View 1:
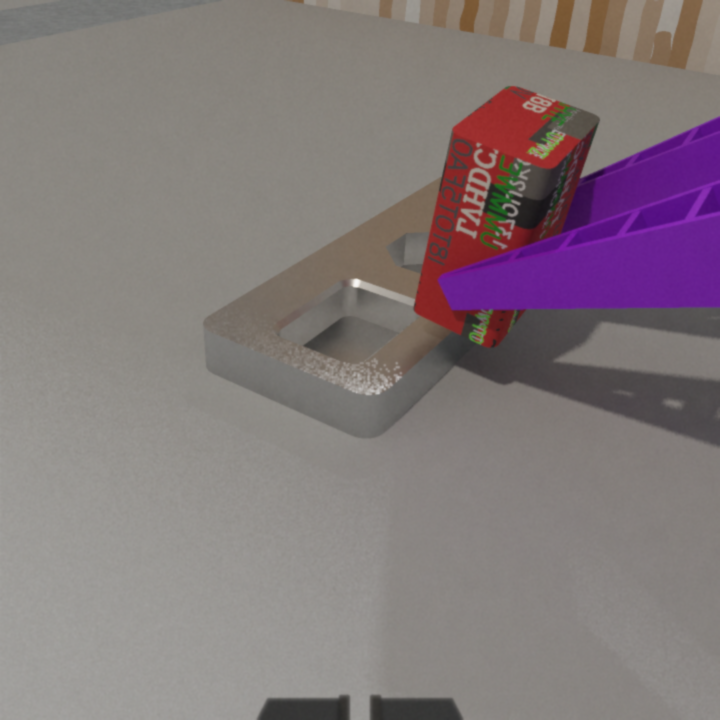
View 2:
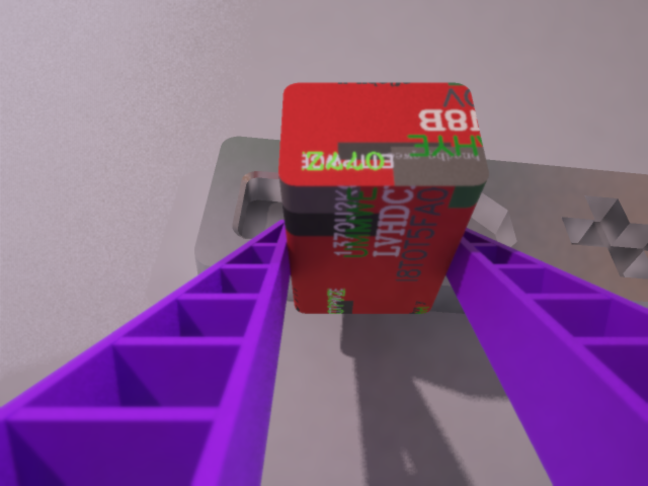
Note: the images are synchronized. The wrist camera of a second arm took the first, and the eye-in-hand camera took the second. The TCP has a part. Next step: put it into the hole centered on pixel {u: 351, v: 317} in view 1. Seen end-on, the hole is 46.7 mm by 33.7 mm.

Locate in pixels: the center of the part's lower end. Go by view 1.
x=479, y=298
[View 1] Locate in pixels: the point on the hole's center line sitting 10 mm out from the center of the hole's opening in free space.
x=353, y=292
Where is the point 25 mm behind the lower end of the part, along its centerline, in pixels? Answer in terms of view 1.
x=496, y=237
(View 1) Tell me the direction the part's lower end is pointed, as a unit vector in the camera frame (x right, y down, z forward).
[-0.12, 0.73, 0.67]
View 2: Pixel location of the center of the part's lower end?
x=361, y=270
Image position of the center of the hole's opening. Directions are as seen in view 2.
x=301, y=207
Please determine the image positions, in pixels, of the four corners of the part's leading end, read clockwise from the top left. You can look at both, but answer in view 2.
x=296, y=230, x=423, y=230, x=433, y=313, x=293, y=313
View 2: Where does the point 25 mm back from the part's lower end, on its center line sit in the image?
x=367, y=228
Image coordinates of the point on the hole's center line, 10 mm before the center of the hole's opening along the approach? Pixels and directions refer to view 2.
x=302, y=188
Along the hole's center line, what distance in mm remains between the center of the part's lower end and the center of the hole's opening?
11.1 mm
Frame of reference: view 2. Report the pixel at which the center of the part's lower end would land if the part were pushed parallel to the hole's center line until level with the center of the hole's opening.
x=356, y=289
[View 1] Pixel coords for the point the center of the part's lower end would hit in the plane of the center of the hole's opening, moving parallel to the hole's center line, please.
x=475, y=325
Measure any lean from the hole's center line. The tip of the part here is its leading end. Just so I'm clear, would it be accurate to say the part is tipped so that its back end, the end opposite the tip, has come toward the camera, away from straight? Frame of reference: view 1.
Yes
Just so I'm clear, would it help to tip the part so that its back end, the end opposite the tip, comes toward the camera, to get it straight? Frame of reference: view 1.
No
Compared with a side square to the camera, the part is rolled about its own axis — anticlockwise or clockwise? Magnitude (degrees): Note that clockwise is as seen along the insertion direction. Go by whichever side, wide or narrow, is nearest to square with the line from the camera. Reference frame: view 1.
16 deg clockwise
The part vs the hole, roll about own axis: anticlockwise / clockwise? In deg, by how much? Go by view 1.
2 deg anticlockwise
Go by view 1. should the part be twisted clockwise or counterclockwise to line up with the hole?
clockwise
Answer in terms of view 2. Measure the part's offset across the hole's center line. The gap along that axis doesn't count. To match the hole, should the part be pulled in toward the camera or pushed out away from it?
Pushed out
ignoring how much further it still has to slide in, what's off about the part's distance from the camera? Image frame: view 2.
it's too close
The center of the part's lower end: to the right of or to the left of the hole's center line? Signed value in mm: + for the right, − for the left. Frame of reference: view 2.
+24.9
